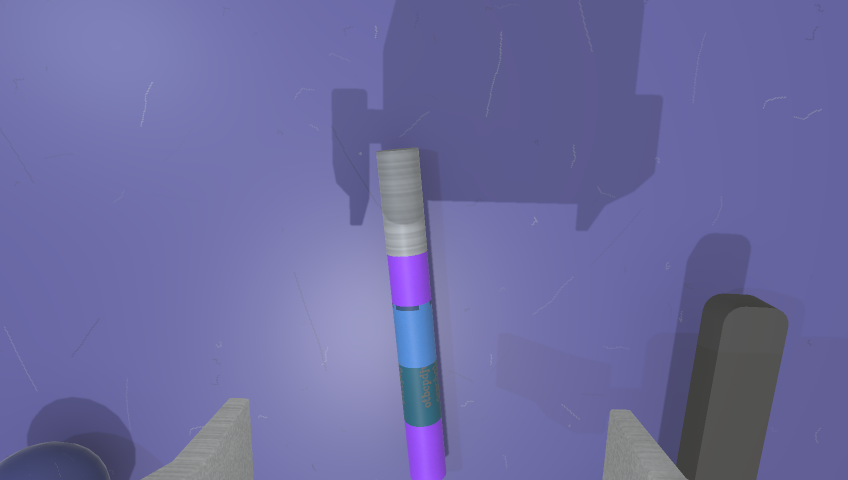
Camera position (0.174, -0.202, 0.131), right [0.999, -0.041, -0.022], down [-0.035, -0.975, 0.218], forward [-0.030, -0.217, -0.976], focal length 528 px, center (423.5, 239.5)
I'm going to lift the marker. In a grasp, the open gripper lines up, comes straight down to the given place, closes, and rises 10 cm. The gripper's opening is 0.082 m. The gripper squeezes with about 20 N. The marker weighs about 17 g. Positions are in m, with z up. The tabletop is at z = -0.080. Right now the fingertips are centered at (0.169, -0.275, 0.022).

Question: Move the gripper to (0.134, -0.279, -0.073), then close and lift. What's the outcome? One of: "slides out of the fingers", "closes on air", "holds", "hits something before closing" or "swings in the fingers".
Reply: holds
